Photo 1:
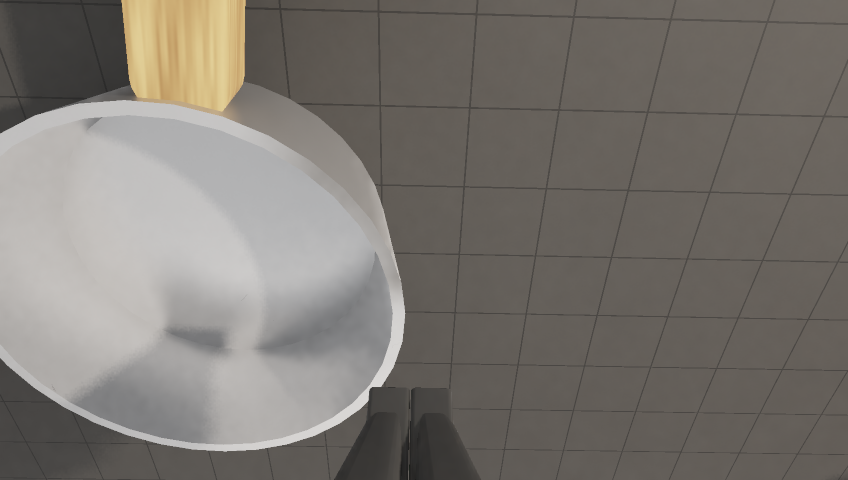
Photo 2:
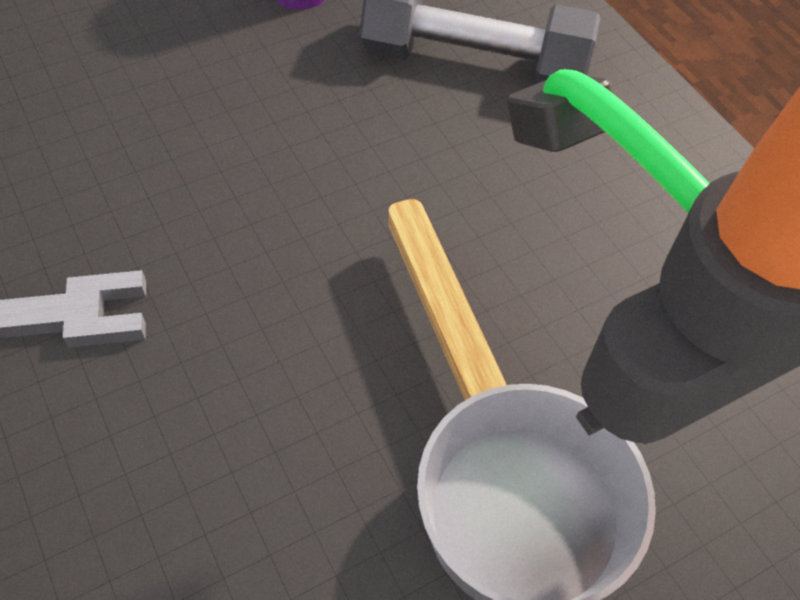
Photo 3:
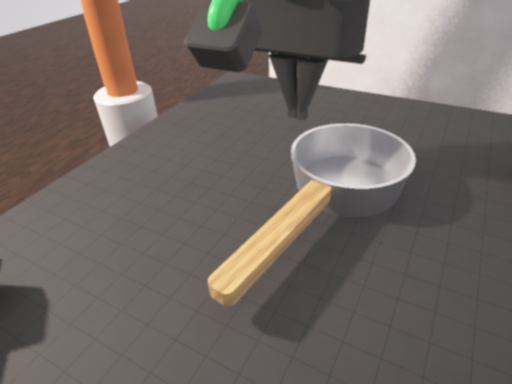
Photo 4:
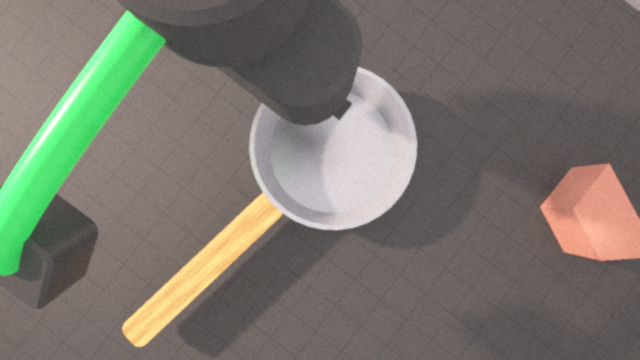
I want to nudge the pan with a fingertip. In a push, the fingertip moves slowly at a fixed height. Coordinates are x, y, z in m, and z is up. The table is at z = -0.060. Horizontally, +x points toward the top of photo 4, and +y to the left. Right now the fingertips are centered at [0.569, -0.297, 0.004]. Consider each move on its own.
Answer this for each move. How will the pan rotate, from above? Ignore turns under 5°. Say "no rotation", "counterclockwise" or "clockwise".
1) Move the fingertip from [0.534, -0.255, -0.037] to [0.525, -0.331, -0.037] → clockwise
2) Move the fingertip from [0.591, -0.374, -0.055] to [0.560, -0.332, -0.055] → counterclockwise
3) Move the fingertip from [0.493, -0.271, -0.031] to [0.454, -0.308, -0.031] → counterclockwise
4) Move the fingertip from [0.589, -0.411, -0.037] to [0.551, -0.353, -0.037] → counterclockwise
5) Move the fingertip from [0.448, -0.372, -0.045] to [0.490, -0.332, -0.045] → clockwise
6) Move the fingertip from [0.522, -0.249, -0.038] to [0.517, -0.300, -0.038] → no rotation
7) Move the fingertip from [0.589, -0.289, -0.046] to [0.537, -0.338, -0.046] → clockwise
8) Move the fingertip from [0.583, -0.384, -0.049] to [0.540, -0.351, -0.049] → no rotation
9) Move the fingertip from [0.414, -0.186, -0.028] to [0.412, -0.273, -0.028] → counterclockwise
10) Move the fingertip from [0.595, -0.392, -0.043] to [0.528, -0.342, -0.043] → no rotation
